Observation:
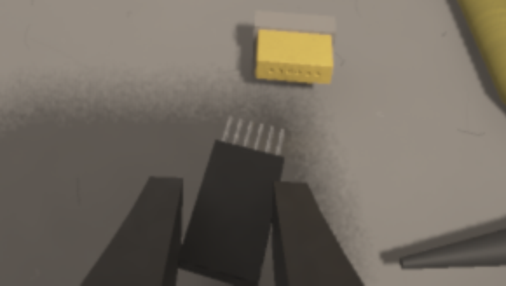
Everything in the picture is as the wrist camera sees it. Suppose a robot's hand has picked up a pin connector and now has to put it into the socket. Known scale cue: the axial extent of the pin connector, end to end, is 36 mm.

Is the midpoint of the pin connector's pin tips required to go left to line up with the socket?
No
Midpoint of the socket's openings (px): (293, 72)
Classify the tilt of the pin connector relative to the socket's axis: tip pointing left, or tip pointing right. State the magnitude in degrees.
10° right
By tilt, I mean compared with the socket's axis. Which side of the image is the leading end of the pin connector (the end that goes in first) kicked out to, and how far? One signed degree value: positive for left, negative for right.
-10°
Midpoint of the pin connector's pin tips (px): (256, 123)
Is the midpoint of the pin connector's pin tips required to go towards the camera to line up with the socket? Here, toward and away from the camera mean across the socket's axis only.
No
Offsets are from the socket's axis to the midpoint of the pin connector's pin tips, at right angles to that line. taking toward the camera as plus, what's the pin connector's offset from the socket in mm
+8.2 mm
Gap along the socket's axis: 22.7 mm
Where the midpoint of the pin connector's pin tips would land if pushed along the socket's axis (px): (260, 50)
